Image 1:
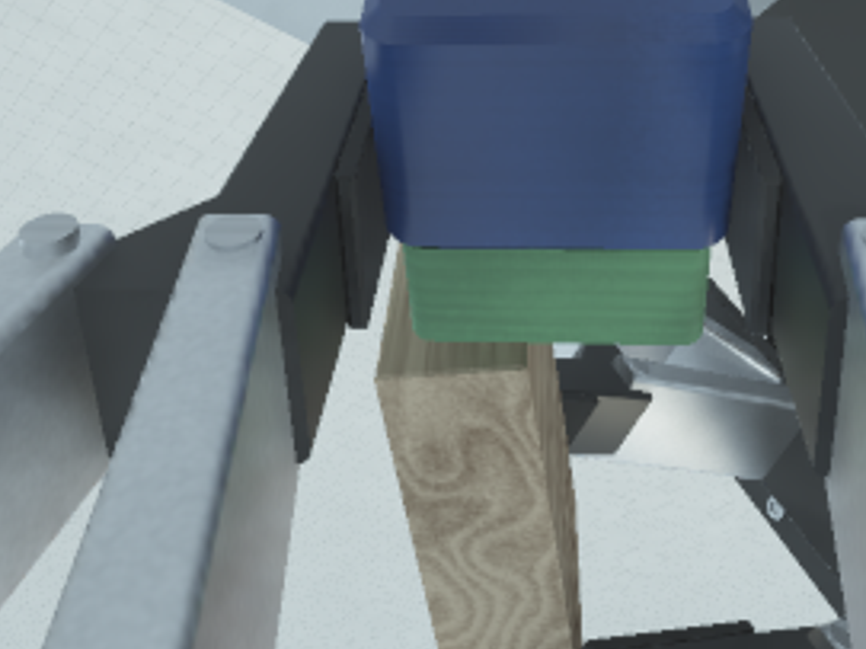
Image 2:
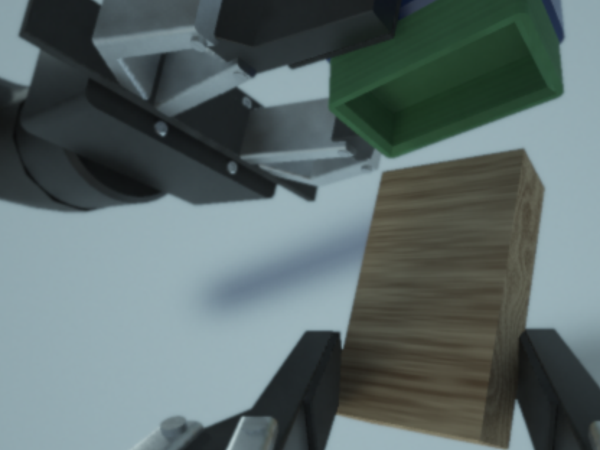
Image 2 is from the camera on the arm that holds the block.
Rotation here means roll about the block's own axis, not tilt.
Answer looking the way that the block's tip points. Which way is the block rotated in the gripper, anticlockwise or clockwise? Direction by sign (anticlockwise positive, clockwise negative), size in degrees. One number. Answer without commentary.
27

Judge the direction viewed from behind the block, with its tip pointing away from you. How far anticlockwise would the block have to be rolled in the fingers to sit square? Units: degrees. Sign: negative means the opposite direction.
-27

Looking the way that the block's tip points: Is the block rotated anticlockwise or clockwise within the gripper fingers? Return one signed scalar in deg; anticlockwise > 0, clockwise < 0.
27

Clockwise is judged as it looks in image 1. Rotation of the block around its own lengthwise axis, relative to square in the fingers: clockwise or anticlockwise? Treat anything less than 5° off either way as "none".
clockwise

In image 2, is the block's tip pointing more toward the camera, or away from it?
away

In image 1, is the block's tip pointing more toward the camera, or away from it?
toward
